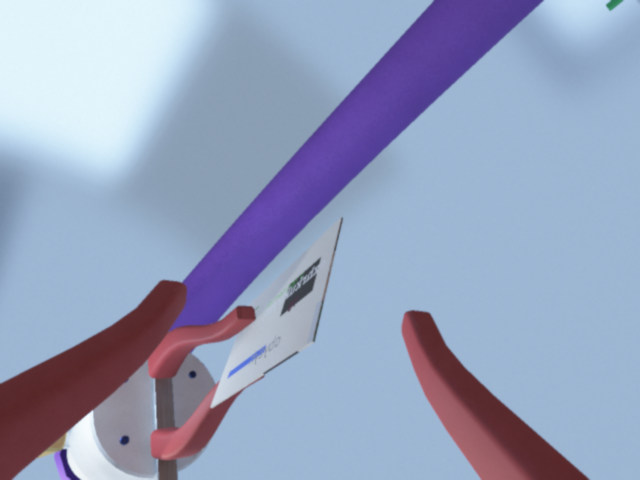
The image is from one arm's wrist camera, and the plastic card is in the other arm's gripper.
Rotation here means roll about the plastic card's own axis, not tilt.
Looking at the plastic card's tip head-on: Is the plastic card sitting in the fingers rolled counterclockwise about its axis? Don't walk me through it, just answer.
No

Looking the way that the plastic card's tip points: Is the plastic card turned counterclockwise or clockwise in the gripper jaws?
Counterclockwise

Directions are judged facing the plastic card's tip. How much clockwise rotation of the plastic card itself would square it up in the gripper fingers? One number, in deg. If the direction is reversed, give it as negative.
-28

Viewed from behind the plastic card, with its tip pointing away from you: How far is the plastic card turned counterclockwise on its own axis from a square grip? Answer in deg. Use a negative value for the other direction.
+28
